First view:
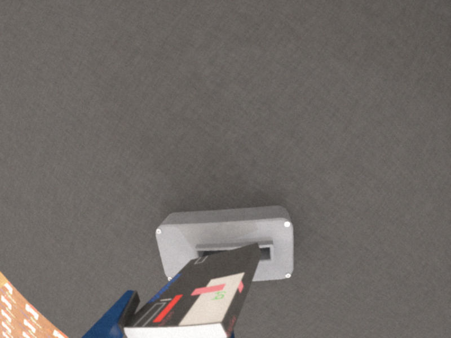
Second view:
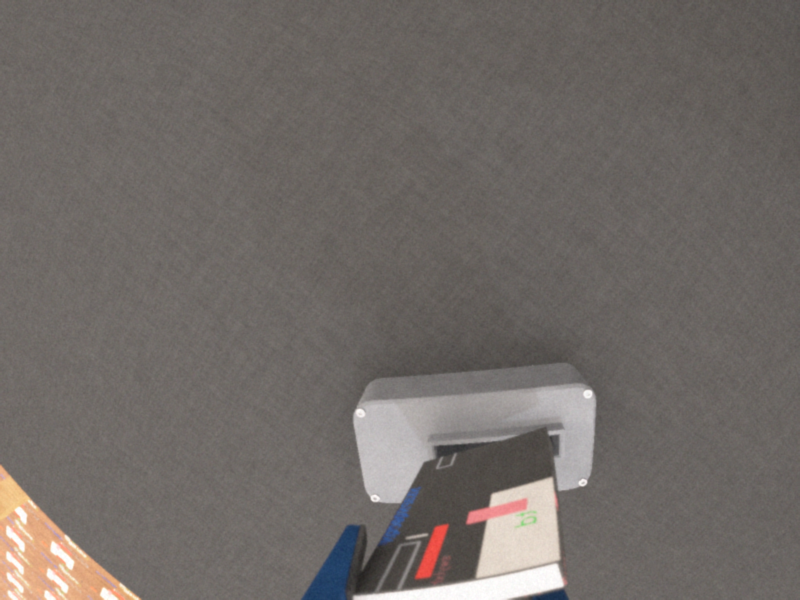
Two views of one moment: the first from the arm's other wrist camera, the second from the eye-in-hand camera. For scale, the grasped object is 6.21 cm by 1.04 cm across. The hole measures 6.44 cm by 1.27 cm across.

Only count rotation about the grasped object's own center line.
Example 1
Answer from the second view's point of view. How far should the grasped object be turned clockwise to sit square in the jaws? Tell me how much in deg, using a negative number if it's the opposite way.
+23

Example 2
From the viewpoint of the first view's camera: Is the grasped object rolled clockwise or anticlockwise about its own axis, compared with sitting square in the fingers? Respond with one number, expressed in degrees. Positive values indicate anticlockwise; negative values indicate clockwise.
+23
